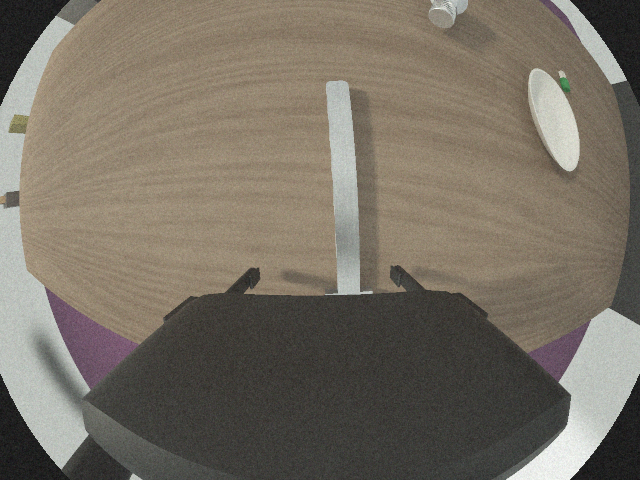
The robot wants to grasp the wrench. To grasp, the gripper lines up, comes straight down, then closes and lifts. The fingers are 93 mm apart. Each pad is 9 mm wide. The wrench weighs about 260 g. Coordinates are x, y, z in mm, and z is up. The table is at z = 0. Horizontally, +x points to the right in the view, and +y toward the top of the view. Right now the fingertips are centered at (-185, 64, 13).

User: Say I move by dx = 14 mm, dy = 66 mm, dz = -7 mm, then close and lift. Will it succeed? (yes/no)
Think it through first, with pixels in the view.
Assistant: Open fingertips: (278, 178) and (409, 178)
Their height above the table: 6 mm
Way in: clear.
The fingers overlap it by 4 mm from their tips.
Width at the pads: 15 mm
Once gripped, the pads press on it head-on.
Weight: about 260 g
Center of mass: (346, 223), 32 mm horizontally from the middle of where it's gripped
The pads can hold that.
Answer: yes

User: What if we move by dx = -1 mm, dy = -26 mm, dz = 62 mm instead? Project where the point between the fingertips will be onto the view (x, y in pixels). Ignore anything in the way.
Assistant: (322, 364)
